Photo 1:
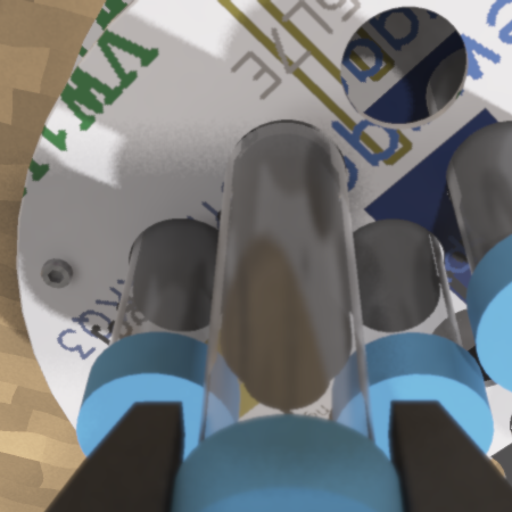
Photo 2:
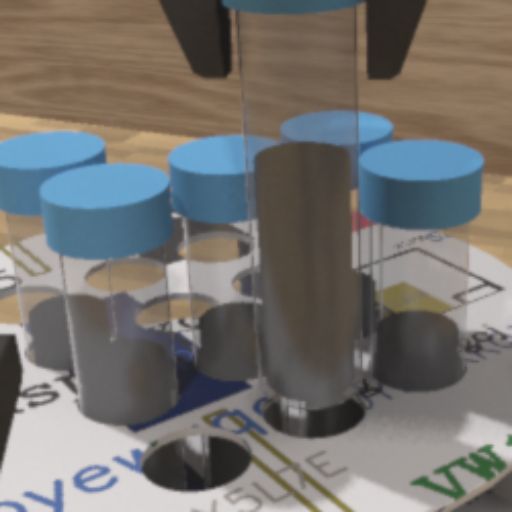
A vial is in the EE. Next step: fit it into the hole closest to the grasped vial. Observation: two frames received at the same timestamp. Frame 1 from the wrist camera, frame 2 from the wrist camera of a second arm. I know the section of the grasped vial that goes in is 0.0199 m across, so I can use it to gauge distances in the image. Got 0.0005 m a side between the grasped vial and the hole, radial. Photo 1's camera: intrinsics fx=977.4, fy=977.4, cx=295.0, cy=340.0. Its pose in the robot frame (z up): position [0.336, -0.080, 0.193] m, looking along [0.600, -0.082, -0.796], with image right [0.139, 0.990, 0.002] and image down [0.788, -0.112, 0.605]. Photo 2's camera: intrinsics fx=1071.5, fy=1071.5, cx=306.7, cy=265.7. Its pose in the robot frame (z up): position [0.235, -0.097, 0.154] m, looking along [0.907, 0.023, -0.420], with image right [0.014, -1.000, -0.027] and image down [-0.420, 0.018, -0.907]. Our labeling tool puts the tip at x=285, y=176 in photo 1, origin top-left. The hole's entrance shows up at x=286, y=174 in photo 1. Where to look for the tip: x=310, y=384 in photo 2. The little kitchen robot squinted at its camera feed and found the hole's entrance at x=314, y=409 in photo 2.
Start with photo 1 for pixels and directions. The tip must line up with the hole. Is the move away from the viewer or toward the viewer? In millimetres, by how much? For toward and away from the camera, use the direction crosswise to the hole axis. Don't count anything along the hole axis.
Away, 4.1 mm
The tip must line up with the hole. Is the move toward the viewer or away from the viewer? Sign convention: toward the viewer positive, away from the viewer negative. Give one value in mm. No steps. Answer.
-4.1
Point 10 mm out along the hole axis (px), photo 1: x=286, y=203
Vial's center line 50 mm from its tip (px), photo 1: x=286, y=363
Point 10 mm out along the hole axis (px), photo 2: x=312, y=365
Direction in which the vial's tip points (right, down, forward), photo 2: [0.04, 0.91, 0.42]
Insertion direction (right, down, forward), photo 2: [0.03, 0.91, 0.42]
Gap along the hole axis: 8.2 mm
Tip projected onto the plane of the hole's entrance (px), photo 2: x=311, y=420
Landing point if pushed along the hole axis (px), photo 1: x=285, y=153
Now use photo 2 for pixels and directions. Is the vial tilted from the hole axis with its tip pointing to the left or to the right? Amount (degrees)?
Right, 0.5°
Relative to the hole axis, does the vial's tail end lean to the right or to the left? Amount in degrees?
Left, 0.5°
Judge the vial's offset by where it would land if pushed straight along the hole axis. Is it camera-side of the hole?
Yes.
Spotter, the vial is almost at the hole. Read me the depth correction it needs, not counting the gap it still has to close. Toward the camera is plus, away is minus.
-4.1 mm
